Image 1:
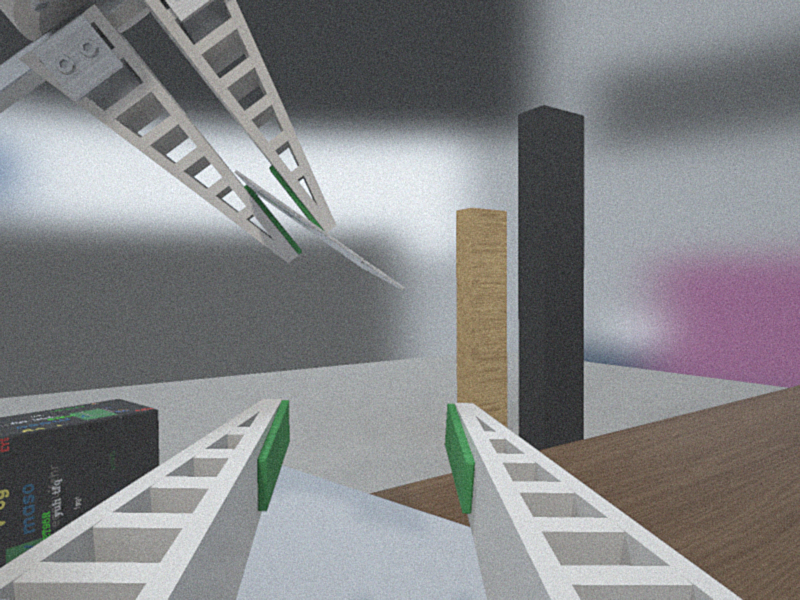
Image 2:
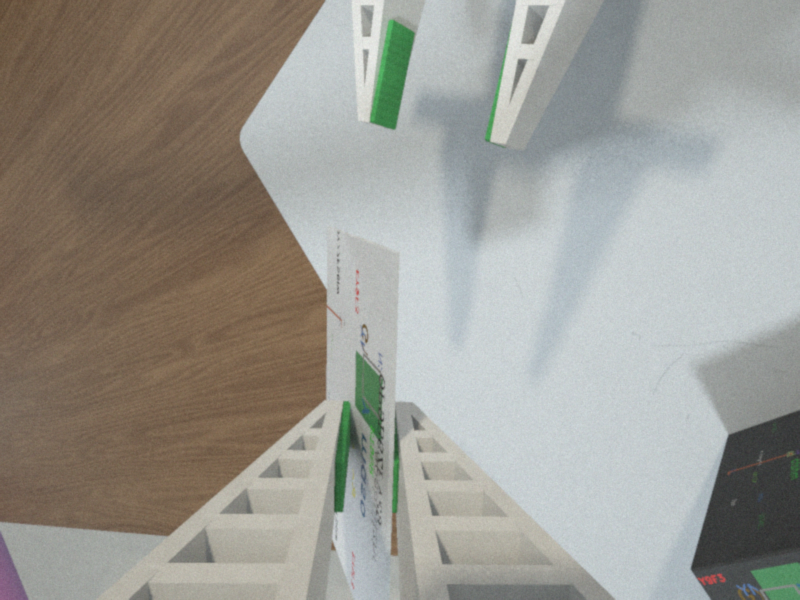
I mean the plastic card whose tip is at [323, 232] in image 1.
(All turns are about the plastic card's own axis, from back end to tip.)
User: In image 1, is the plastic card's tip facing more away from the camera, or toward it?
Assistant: toward
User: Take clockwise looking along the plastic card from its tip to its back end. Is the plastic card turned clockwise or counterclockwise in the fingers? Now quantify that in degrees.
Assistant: counterclockwise, 17°
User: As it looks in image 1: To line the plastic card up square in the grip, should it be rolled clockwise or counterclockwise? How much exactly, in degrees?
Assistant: clockwise, 17°
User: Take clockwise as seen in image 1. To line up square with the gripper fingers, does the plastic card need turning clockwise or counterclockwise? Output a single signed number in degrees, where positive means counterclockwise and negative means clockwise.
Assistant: -17
